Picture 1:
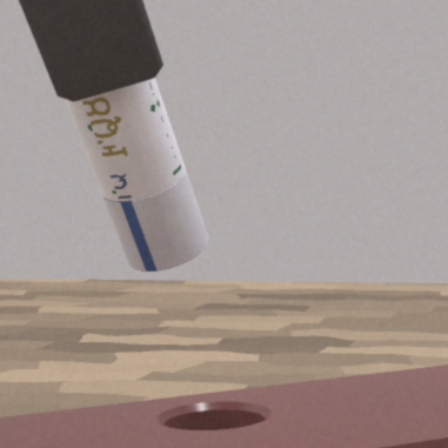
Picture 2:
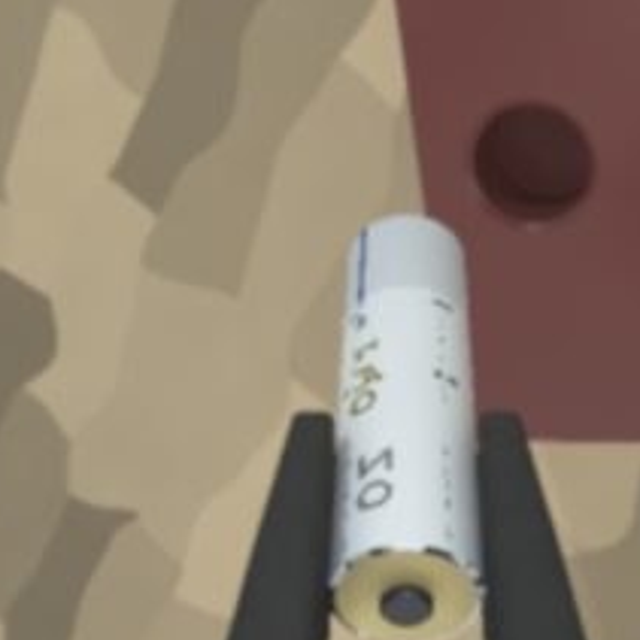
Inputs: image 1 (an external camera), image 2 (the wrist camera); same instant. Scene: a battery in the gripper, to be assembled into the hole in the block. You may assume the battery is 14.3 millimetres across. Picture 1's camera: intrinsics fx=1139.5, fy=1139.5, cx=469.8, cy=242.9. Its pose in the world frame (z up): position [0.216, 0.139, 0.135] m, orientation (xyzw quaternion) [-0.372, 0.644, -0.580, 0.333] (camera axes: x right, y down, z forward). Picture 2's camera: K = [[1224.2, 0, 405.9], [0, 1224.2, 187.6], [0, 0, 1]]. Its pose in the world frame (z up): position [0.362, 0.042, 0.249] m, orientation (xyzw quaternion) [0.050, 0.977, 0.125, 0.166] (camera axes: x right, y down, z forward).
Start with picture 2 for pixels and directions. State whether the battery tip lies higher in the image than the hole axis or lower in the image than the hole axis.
Lower
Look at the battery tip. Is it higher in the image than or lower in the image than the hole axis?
Lower
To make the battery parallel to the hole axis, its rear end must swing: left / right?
Left
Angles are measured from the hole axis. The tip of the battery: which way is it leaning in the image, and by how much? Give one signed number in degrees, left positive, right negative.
17.2°
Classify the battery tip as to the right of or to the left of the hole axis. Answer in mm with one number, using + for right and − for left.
-9.2
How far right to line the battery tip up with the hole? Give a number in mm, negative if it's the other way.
+9.2
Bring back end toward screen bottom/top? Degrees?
Toward screen top, 18.3°
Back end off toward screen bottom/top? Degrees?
Toward screen bottom, 18.3°
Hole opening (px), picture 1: (214, 415)
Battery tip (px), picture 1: (169, 251)
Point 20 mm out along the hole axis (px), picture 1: (212, 300)
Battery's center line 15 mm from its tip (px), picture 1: (141, 175)
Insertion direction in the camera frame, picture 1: [0.00, 0.99, 0.11]
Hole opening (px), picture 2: (529, 166)
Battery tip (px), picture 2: (406, 260)
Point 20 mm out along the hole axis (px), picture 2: (494, 205)
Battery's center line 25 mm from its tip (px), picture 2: (406, 403)
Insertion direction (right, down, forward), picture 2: [0.31, -0.26, 0.91]
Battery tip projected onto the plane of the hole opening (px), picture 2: (465, 200)
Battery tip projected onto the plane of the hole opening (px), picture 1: (173, 406)
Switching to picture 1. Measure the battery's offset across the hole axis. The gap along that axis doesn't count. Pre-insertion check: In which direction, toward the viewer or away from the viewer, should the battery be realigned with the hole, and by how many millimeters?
Toward the viewer, 8.3 mm
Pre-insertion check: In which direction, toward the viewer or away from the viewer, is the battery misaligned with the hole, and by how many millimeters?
Away from the viewer, 8.3 mm
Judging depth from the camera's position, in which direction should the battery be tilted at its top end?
Away from the camera's position
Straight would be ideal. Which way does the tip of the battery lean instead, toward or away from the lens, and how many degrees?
Away from the lens, 20.4°
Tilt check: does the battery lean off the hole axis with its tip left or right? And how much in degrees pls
15.7° right
